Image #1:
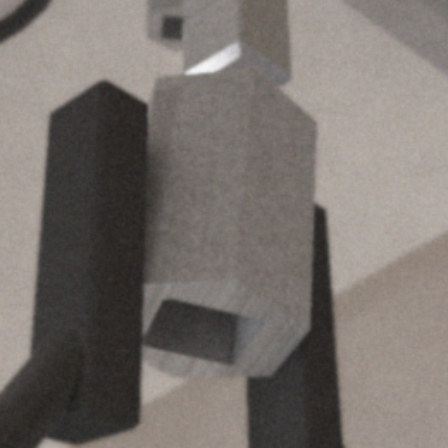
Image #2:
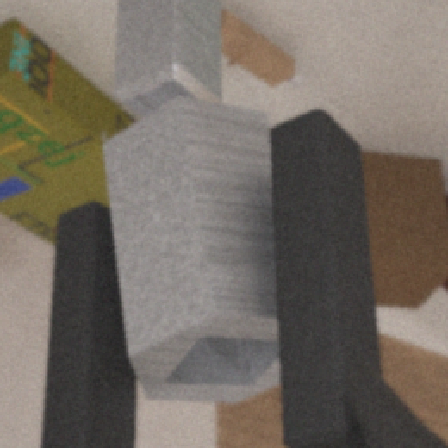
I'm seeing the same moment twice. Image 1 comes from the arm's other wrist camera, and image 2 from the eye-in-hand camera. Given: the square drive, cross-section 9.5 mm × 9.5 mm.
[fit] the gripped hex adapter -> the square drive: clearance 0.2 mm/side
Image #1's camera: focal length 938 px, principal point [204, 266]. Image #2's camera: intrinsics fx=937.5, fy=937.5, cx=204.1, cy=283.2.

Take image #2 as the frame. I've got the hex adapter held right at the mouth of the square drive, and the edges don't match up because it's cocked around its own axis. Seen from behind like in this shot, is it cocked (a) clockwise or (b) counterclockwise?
b

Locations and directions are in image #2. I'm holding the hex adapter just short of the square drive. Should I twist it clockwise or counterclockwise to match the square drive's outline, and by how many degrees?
Clockwise, 30.2 degrees.

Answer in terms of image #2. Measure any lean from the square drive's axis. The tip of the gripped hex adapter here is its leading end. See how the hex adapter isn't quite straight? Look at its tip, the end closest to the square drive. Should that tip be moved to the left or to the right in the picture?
Right

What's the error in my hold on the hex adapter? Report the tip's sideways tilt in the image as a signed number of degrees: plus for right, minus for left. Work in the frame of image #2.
-8.1°

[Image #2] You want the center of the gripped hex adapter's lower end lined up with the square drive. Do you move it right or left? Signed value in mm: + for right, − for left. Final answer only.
-2.6

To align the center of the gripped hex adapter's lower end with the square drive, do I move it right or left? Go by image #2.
left

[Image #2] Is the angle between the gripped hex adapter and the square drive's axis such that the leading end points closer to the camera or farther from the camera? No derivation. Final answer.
farther

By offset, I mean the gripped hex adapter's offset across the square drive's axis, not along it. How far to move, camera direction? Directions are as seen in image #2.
1.5 mm away from the camera.
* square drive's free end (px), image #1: [237, 85]
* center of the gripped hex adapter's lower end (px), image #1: [223, 128]
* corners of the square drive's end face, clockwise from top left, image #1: [189, 84], [240, 54], [285, 85], [234, 113]
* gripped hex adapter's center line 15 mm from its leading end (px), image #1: [211, 238]
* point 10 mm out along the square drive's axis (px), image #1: [239, 157]
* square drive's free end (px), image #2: [168, 106]
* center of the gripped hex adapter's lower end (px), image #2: [190, 155]
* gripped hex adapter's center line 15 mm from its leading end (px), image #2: [210, 267]
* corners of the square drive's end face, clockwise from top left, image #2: [120, 102], [174, 76], [215, 111], [162, 134]
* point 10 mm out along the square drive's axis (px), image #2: [167, 179]
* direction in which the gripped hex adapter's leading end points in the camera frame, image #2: [-0.15, -0.85, 0.50]
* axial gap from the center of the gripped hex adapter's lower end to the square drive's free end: 7.8 mm
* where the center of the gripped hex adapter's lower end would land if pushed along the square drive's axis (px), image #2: [190, 99]
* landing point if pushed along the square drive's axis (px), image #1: [222, 72]

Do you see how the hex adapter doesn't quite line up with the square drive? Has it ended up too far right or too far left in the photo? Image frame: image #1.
It's ended up too far left.

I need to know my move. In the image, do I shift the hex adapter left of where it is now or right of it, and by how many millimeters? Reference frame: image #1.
Right of it, 1.7 mm
